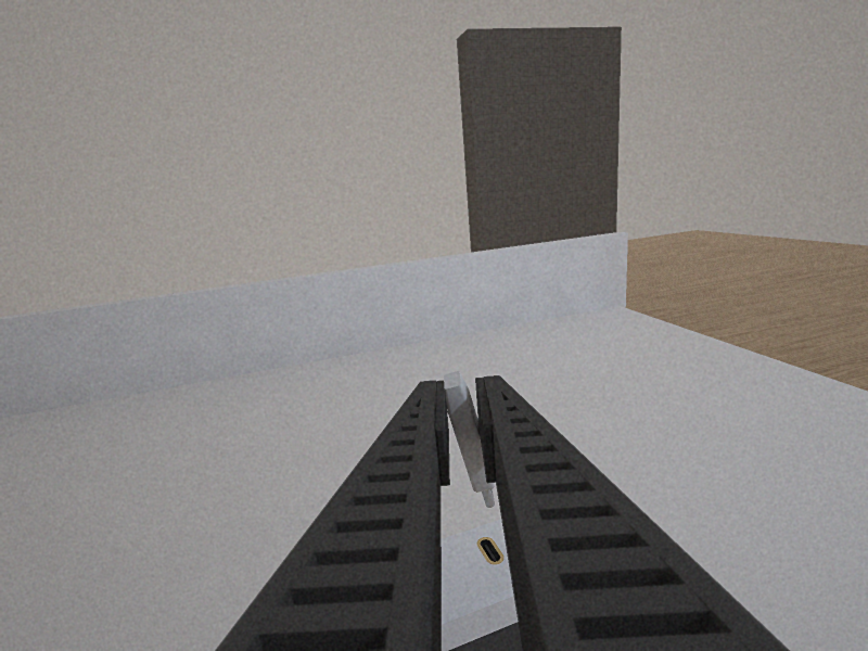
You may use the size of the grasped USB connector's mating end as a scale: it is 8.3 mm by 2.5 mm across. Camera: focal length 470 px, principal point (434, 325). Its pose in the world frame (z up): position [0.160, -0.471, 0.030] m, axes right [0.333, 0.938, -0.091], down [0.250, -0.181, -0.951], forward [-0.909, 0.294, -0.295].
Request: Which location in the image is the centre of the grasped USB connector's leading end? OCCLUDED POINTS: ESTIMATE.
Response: (489, 497)
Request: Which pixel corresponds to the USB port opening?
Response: (490, 550)
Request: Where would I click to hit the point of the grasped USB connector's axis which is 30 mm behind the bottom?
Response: (460, 406)
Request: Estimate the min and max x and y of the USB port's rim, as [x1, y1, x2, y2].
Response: [480, 539, 500, 561]
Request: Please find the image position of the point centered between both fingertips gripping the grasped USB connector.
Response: (461, 403)
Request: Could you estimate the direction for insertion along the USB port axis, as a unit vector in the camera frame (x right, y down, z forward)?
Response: [0.09, 0.95, 0.29]
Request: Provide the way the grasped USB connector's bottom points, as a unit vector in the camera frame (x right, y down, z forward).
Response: [0.29, 0.90, 0.33]
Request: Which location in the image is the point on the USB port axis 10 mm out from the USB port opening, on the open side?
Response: (488, 521)
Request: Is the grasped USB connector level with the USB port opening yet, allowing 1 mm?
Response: No
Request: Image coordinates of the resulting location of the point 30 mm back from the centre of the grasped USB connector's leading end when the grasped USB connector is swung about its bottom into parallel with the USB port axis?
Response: (482, 399)
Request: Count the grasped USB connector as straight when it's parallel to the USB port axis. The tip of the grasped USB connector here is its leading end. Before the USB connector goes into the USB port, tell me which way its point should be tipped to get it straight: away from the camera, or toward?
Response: Toward
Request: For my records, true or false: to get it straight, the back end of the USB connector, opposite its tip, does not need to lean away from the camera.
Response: False
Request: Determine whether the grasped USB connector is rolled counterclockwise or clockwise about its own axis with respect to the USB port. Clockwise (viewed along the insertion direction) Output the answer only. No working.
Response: Clockwise
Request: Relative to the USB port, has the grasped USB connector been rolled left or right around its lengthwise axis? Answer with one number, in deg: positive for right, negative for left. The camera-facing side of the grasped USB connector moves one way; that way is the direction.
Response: -20.7
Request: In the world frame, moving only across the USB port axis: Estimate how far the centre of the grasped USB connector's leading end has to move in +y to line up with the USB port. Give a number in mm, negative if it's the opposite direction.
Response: -1
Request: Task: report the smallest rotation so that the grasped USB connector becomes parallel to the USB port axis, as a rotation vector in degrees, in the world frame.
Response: [-12, 1, 0]
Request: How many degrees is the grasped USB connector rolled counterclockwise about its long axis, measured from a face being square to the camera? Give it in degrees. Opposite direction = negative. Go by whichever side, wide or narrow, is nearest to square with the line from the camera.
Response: -6.4
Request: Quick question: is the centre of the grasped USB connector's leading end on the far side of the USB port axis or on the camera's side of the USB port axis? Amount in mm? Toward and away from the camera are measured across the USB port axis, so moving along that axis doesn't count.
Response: 0 mm
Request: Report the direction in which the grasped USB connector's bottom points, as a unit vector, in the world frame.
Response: [0.02, 0.20, -0.98]
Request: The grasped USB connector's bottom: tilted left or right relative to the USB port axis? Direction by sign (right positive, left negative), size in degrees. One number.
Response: 11.2
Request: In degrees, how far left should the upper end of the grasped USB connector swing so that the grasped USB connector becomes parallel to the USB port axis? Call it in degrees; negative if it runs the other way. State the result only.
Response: -11.2
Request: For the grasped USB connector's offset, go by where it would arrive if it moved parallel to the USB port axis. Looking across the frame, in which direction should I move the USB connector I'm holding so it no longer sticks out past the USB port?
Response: To the left.
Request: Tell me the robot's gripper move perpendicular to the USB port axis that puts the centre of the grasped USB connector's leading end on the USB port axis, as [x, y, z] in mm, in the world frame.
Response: [-0.6, -0.6, 0.0]
